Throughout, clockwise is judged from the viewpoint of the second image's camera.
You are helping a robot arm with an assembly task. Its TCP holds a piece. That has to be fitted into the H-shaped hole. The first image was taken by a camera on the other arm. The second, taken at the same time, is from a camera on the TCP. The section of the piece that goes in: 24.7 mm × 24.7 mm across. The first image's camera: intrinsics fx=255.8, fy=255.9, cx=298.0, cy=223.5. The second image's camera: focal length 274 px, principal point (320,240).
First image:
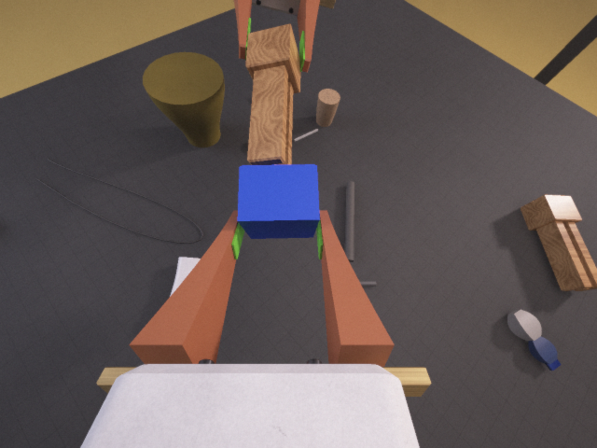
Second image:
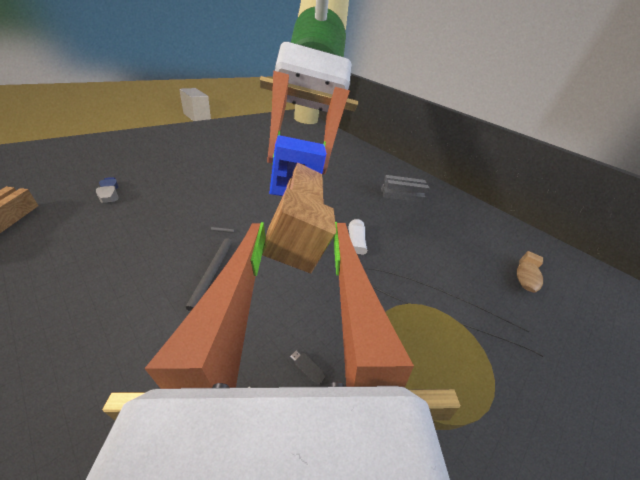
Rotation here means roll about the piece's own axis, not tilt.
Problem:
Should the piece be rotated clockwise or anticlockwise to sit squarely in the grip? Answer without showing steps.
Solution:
Anticlockwise
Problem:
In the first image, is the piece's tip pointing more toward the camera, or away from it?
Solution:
Toward
